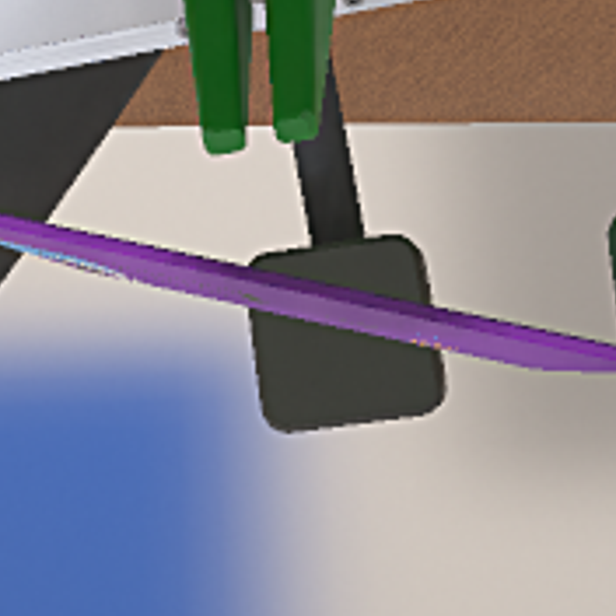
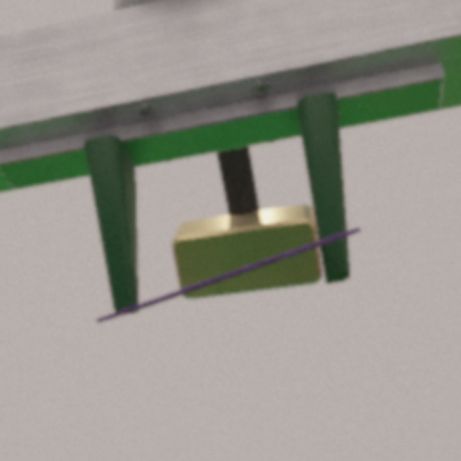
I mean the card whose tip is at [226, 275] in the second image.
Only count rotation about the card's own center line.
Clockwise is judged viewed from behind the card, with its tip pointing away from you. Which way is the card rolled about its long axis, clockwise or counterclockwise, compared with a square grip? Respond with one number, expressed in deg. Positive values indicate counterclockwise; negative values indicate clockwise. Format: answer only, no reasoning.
-10
